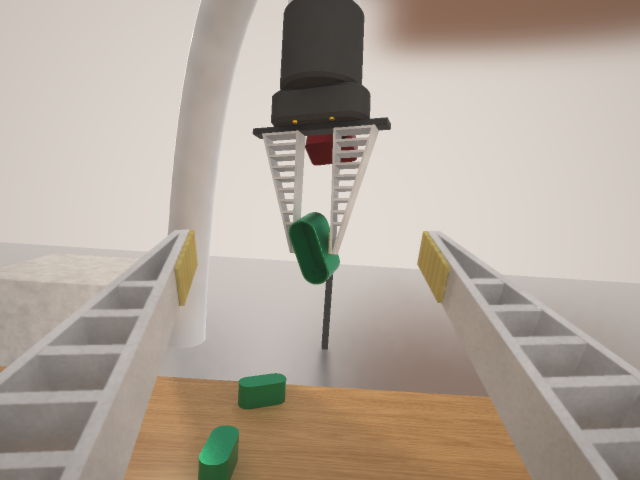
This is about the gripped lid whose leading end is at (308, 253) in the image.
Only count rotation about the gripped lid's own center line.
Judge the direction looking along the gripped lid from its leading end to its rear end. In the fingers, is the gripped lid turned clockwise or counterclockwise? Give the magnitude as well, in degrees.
counterclockwise, 13.4°

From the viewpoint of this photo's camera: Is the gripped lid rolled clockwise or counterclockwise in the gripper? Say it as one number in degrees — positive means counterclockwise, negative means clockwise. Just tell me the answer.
+13.4
